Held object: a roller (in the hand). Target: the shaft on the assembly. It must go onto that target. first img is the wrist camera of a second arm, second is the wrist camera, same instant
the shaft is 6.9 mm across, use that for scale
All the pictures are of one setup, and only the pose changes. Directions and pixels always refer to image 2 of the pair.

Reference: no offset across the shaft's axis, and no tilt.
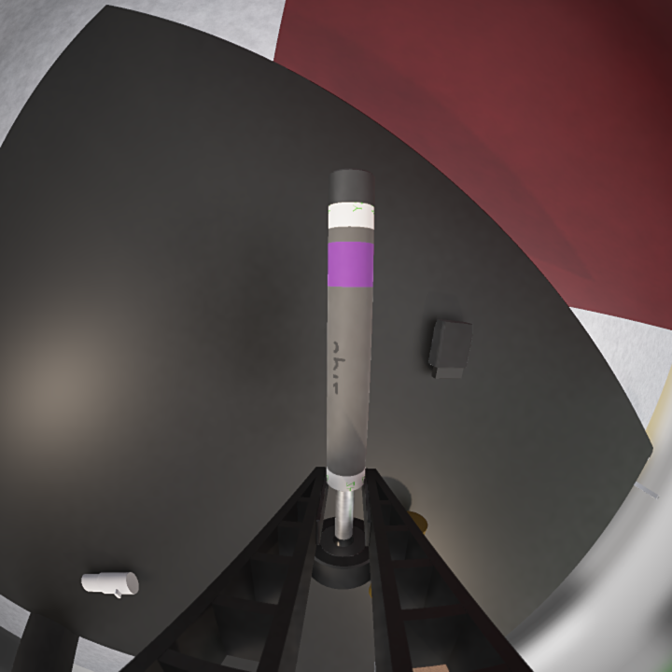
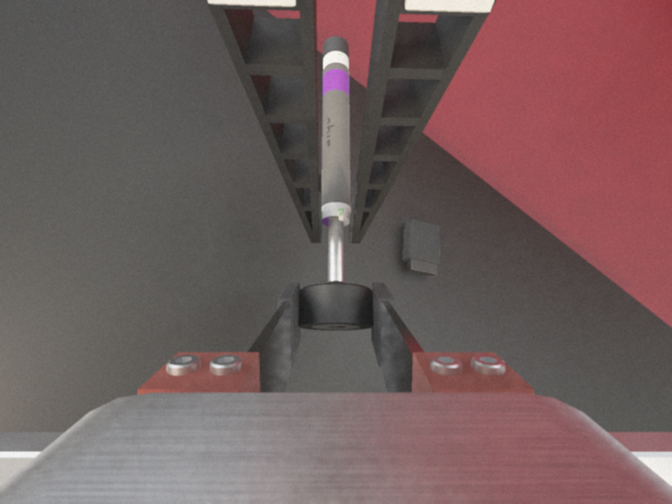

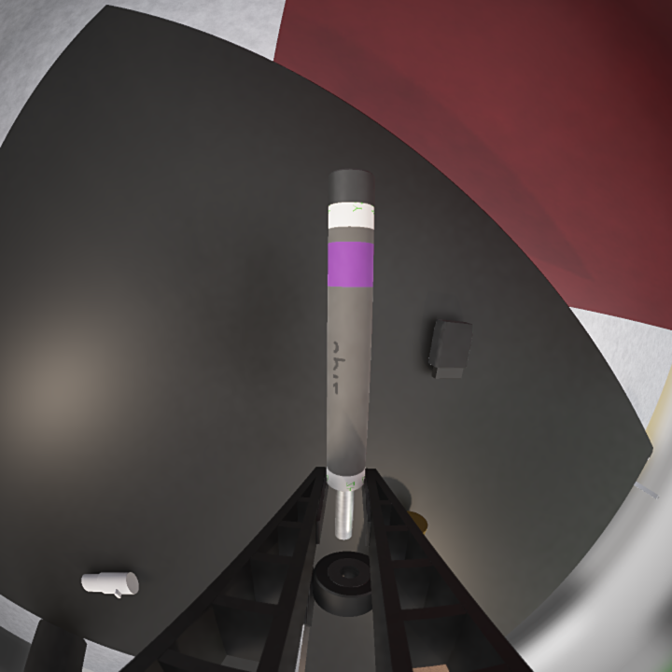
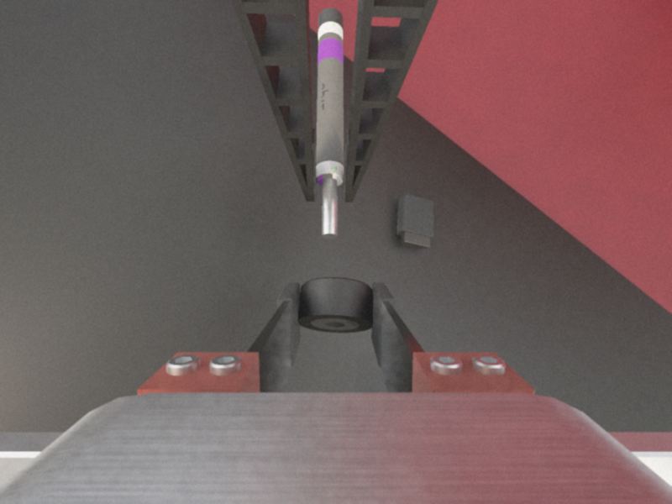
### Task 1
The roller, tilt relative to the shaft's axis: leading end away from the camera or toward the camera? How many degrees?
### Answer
Away, 7°

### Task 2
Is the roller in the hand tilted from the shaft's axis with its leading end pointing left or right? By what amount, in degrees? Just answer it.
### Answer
Right, 3°

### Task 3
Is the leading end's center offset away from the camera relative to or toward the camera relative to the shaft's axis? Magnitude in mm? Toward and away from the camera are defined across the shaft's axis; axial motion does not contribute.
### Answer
Toward, 1 mm

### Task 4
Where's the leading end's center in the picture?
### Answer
[336, 289]

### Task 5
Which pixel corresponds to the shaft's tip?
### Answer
[329, 235]

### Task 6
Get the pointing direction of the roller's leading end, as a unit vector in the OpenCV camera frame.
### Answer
[0.05, -0.91, 0.41]

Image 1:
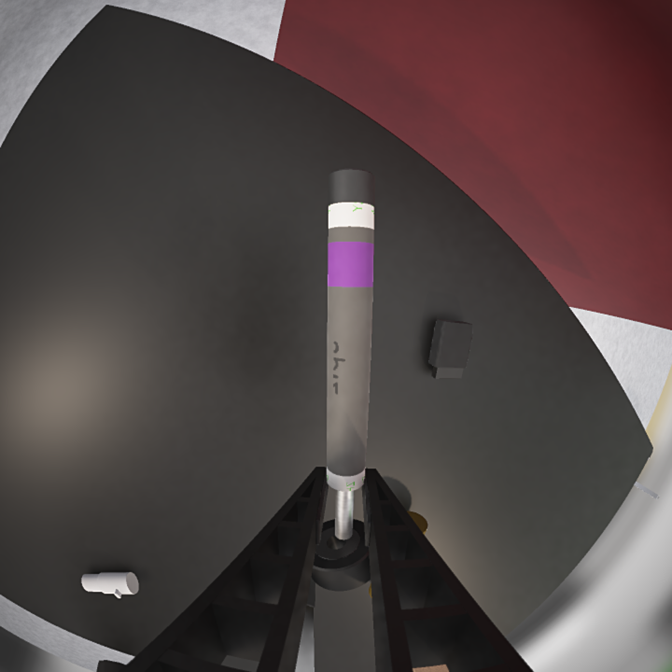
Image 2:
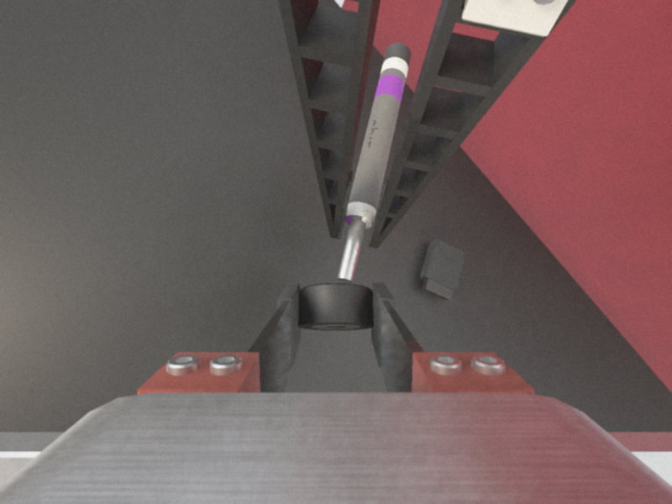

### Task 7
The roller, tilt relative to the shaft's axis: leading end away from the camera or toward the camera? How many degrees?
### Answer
0°

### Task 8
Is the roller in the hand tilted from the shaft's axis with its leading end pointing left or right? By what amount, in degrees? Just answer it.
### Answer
Left, 13°

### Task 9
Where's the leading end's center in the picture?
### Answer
[336, 290]

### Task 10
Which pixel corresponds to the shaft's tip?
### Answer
[344, 280]

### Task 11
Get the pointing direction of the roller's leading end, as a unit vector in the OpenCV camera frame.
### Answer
[0.00, -0.95, 0.30]
